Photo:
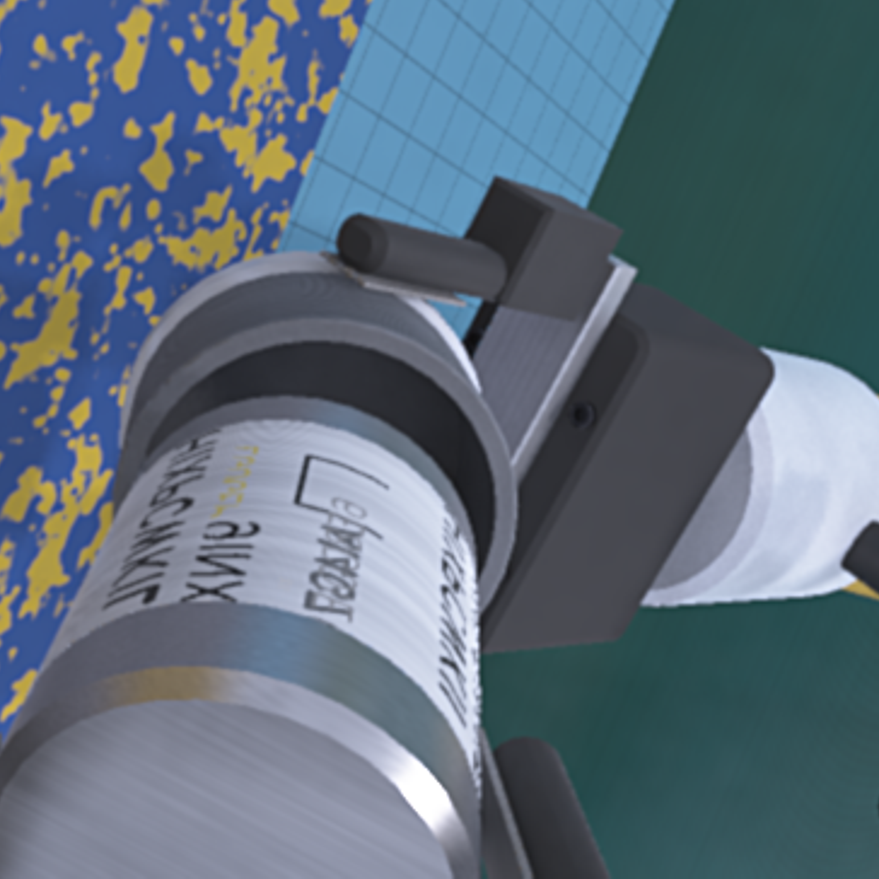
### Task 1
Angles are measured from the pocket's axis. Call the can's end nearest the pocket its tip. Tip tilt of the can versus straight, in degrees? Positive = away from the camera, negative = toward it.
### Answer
-5°

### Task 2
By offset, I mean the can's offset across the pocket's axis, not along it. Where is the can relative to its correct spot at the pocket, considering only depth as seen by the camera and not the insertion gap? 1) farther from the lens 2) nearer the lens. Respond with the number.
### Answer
1

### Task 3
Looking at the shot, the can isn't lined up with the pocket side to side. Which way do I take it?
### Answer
Right

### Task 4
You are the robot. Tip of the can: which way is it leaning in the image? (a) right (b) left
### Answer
a

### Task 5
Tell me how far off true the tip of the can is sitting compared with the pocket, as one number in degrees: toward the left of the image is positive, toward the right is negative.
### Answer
-10°
